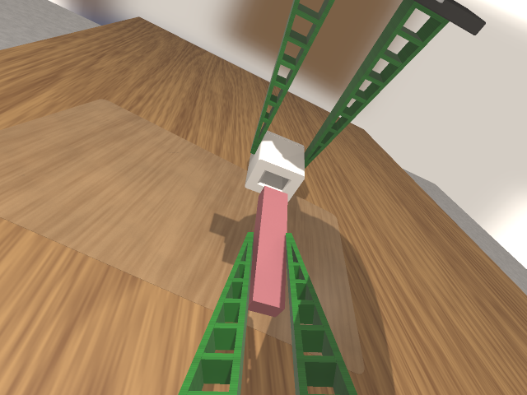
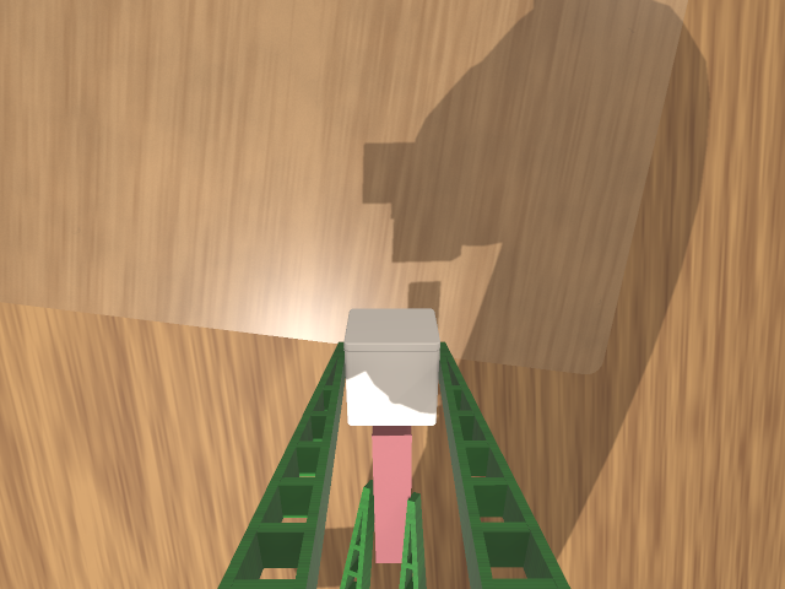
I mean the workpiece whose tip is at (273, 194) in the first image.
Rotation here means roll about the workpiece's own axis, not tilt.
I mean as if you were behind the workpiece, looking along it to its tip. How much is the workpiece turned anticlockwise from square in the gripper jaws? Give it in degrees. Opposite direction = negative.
-23
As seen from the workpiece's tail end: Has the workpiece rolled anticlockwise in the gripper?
no
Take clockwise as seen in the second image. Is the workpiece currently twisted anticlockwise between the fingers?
yes
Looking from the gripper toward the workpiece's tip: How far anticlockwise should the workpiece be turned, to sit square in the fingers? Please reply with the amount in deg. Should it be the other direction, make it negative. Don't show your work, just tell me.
23
